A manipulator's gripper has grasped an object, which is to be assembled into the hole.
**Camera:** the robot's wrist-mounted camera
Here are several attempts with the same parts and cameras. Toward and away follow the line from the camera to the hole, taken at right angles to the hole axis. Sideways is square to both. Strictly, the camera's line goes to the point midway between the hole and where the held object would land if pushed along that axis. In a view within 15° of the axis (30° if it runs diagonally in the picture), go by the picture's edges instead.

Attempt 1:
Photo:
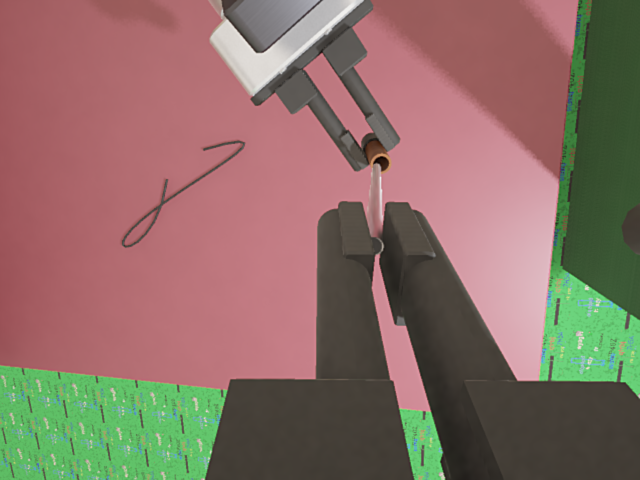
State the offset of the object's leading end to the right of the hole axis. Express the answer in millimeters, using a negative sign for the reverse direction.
-3.5
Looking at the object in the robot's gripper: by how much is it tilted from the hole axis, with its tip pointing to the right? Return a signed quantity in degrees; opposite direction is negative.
3
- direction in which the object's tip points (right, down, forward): [0.15, -0.31, 0.94]

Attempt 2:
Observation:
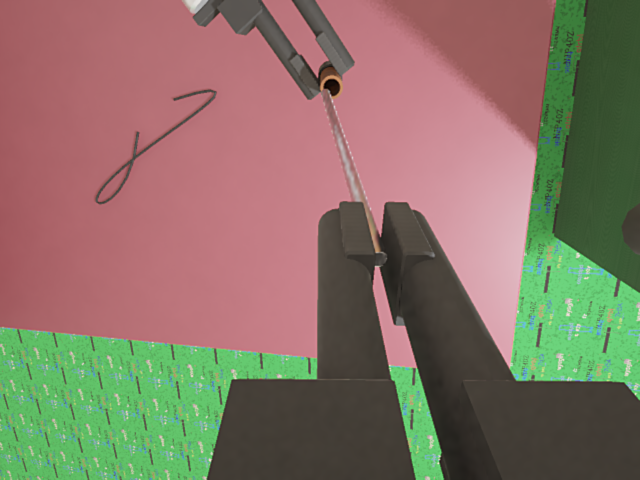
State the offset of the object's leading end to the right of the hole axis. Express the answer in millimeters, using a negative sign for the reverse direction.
-3.9
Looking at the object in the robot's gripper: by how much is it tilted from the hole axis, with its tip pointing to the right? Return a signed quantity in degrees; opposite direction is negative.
-4
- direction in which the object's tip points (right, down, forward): [-0.08, -0.59, 0.80]

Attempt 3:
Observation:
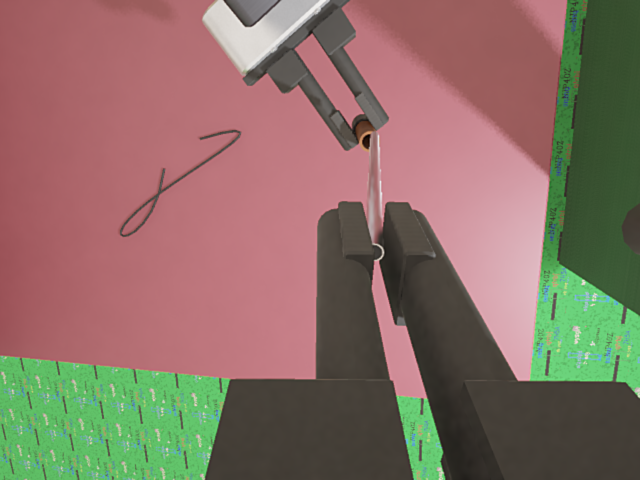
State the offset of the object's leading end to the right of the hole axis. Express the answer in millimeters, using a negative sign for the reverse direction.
4.2
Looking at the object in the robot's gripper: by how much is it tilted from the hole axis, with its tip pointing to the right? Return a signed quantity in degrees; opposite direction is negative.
5
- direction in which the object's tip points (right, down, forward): [0.13, -0.44, 0.89]

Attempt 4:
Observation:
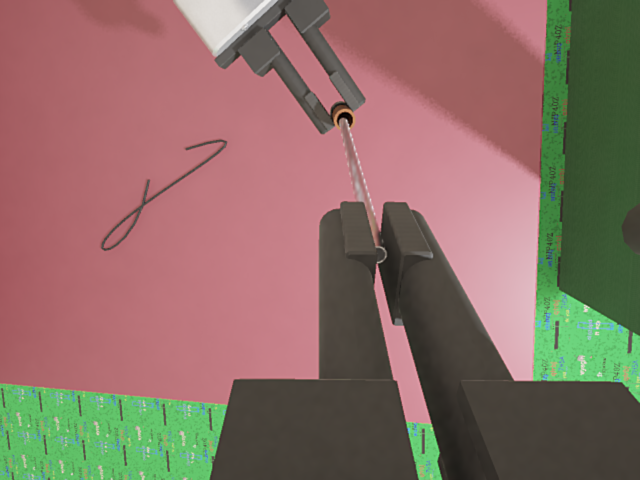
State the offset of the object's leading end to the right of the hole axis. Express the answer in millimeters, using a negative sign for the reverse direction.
-1.7
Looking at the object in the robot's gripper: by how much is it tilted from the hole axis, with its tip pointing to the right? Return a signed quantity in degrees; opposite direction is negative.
0
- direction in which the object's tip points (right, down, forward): [0.00, -0.49, 0.87]

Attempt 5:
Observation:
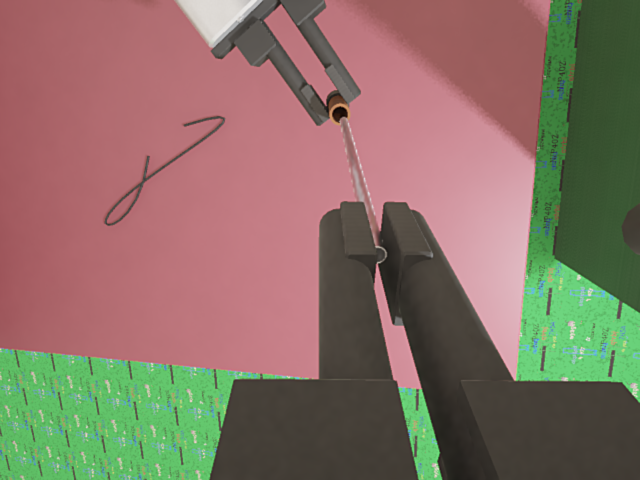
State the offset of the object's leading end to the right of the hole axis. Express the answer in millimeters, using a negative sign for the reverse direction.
1.4
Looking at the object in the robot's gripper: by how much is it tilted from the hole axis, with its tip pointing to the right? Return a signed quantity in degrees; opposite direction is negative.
0
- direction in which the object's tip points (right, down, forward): [0.00, -0.50, 0.87]

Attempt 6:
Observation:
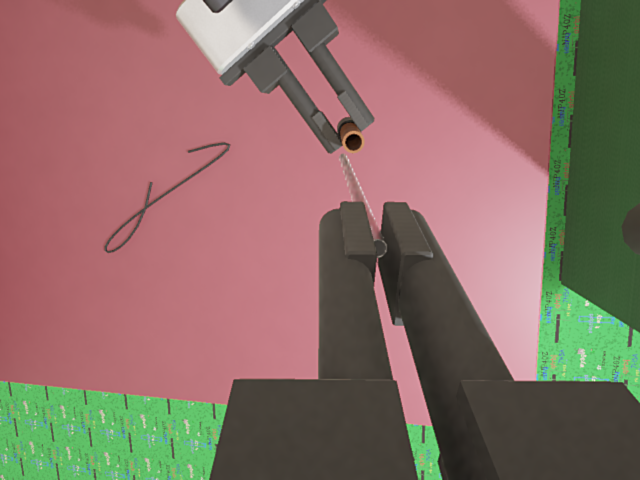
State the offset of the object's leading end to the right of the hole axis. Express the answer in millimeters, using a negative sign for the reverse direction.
-6.0
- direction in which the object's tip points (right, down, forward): [0.00, -0.36, 0.93]

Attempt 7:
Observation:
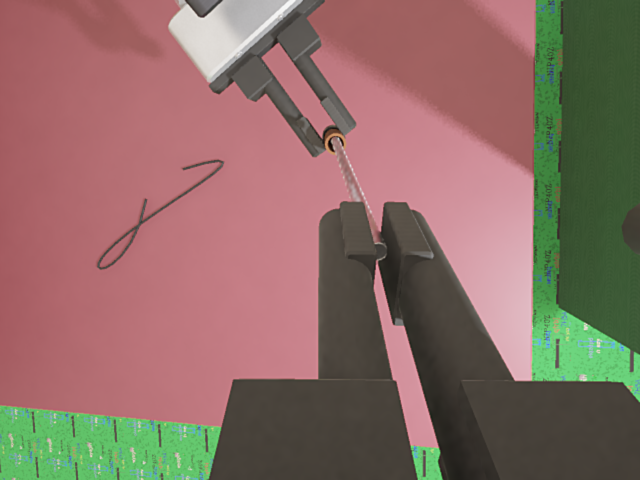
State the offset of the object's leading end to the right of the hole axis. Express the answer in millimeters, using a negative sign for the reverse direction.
-0.5
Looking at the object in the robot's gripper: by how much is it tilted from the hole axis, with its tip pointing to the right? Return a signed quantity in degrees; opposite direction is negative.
-2
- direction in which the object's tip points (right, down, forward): [-0.03, -0.42, 0.91]

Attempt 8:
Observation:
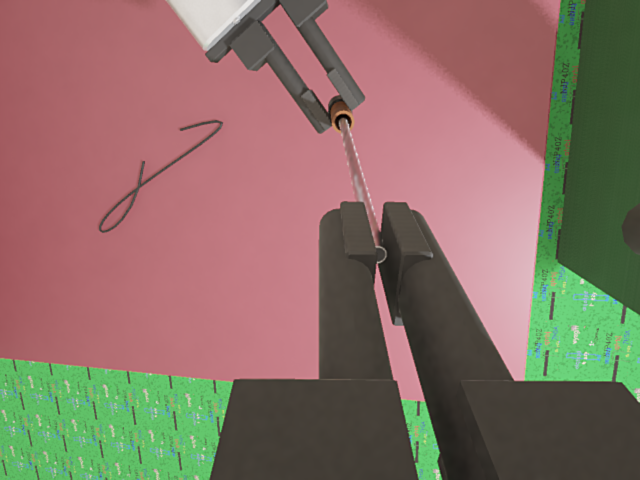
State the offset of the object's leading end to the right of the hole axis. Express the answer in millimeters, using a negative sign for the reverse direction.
0.0
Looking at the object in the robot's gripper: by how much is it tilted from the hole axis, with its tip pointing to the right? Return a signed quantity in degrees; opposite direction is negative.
0
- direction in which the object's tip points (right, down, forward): [0.00, -0.49, 0.87]
